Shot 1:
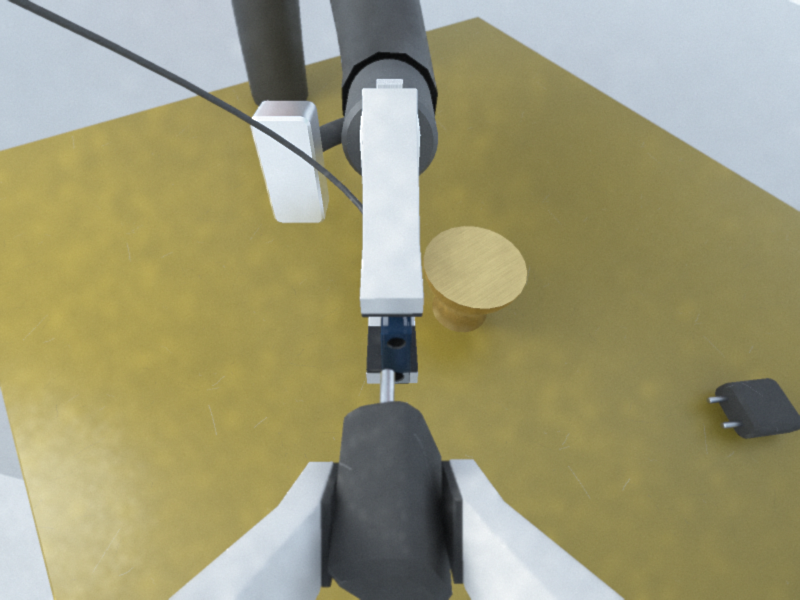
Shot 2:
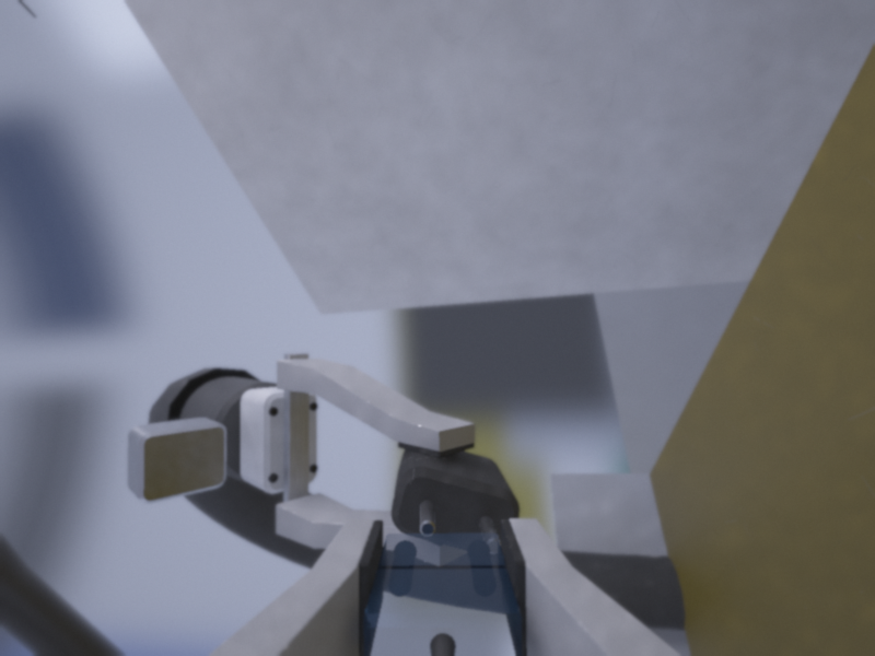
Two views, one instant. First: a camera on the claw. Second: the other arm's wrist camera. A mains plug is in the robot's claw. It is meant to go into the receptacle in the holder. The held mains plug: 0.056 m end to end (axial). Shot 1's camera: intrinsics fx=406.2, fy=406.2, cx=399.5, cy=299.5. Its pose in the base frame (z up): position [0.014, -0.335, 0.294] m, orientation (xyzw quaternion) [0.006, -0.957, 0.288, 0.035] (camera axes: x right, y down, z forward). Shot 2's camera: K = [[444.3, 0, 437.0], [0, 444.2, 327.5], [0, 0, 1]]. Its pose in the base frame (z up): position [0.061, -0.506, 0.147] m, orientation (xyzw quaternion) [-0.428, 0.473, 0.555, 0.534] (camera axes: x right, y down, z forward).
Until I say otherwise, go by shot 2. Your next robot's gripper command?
Swing the mains plug's rear end 2° to the right, pivoting on its tip. Roll it 16° clockwise, as seen from its rear end. Shift the mains plug 5.2 mm to the left. Then slide it straight in.
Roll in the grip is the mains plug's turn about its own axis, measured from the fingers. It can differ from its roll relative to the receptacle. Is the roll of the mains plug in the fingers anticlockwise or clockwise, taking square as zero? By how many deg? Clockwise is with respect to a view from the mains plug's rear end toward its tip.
anticlockwise, 16°
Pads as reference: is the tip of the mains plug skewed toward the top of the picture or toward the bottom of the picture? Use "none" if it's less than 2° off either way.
none
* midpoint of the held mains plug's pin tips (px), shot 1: [395, 389]
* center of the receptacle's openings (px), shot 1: [396, 361]
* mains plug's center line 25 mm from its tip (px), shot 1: [395, 464]
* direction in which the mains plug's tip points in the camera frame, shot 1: [0.00, -0.69, 0.72]
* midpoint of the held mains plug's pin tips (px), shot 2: [460, 538]
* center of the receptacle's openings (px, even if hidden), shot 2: [442, 551]
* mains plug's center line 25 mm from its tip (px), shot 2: [454, 503]
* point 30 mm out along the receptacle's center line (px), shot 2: [441, 508]
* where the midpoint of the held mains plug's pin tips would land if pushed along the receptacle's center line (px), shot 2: [462, 550]
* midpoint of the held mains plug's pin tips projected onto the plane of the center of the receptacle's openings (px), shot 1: [395, 370]
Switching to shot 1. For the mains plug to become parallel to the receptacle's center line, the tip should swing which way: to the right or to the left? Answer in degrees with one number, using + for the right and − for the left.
-1
